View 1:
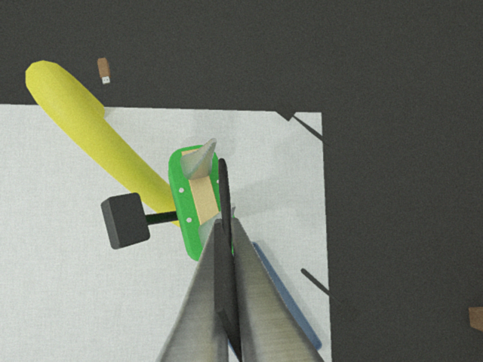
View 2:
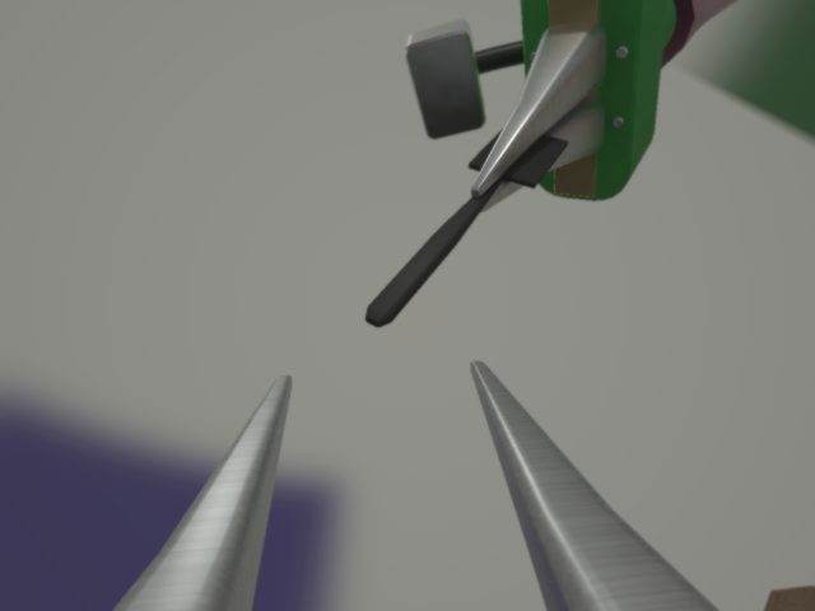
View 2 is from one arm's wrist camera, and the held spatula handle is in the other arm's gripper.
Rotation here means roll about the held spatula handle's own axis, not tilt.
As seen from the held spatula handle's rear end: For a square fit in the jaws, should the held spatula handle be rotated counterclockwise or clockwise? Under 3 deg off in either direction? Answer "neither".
clockwise

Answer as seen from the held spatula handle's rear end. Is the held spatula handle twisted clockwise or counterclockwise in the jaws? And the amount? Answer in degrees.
counterclockwise, 13.9 deg

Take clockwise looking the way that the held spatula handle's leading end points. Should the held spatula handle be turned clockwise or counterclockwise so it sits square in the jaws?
clockwise

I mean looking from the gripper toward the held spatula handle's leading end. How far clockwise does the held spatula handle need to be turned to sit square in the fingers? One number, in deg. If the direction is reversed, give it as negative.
13.9

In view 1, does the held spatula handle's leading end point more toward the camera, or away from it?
away
